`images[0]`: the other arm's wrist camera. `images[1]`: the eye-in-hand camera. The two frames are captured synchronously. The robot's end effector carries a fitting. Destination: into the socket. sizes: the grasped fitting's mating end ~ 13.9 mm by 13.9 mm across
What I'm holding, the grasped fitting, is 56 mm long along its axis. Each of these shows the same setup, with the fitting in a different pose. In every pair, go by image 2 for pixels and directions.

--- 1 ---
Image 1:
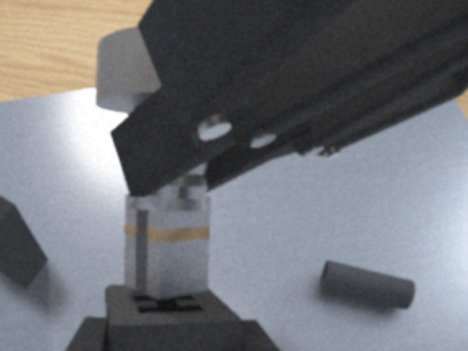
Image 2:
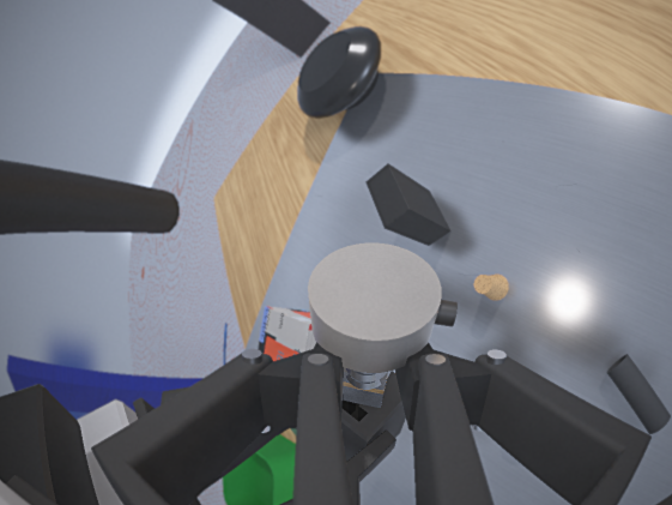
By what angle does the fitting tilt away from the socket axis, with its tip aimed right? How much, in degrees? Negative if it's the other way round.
0
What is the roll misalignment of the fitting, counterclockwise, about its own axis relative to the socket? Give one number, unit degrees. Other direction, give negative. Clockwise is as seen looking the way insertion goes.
28
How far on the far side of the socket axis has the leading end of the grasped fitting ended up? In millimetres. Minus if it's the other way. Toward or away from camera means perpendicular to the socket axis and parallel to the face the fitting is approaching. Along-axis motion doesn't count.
3.1
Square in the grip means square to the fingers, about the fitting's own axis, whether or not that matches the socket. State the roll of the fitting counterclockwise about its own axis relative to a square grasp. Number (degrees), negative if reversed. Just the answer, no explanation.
-14
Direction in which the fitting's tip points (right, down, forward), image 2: [-0.05, 0.85, 0.53]

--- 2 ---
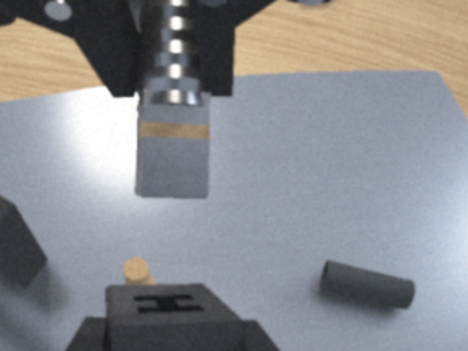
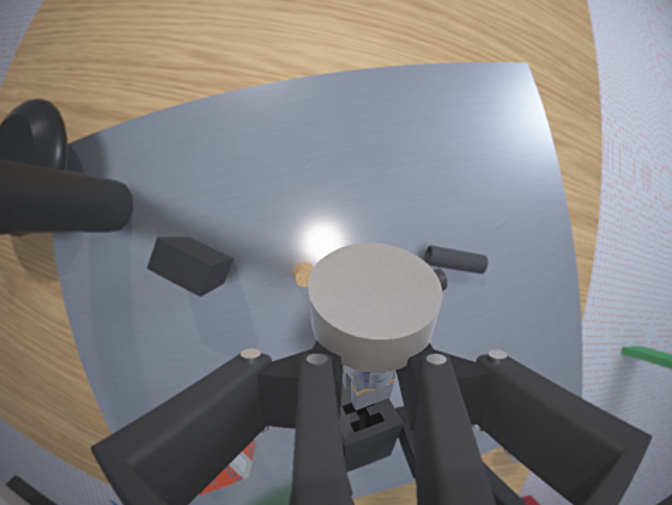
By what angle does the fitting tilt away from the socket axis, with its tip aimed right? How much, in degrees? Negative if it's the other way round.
0
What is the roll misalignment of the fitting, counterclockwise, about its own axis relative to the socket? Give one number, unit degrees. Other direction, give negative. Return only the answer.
0
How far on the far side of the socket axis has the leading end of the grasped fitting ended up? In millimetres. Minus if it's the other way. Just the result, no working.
-0.1
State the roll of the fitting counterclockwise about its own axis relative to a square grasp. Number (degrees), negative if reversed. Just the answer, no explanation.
23
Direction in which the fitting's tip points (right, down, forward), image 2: [-0.05, 0.85, 0.53]
